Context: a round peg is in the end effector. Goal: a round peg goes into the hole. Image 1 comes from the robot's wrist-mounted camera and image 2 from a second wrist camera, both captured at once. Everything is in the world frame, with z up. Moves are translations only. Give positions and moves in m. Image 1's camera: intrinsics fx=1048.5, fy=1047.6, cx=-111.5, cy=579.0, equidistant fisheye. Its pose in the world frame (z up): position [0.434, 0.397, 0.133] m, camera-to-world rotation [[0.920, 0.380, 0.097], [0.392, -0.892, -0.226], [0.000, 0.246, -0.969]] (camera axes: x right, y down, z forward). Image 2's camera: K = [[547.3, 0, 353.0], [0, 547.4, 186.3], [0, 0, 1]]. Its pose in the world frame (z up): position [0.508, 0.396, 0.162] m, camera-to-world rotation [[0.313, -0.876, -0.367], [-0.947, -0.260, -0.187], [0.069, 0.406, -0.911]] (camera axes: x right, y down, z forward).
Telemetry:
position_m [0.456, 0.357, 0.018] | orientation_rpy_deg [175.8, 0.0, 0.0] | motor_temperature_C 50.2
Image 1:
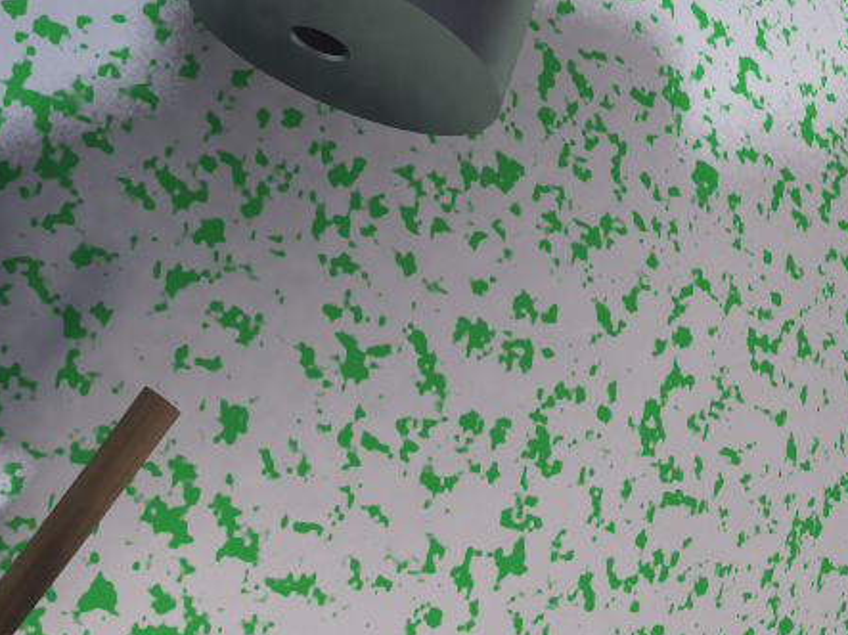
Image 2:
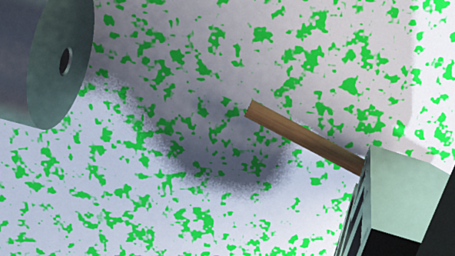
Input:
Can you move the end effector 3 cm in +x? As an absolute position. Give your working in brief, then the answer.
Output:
Now at [0.456, 0.357, 0.018]
Move by [0.030, 0.000, 0.000]
x: 0.456 + 0.030 = 0.486
y: 0.357 + 0.000 = 0.357
z: 0.018 + 0.000 = 0.018
Answer: [0.486, 0.357, 0.018]
